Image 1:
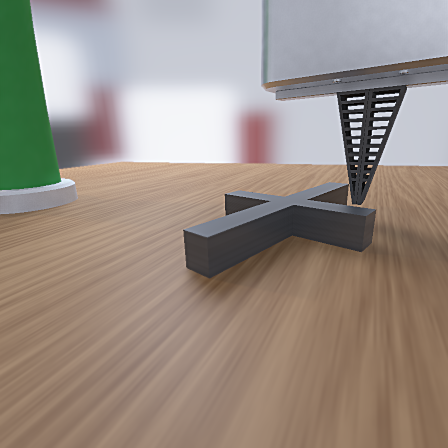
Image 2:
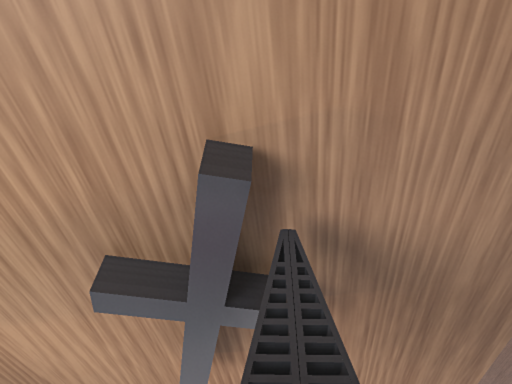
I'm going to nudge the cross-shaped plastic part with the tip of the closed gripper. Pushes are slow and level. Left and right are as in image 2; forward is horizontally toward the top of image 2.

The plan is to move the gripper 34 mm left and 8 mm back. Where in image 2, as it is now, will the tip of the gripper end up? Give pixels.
[202, 255]

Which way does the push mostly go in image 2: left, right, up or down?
left

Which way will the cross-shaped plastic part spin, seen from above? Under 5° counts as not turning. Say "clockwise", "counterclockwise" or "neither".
counterclockwise
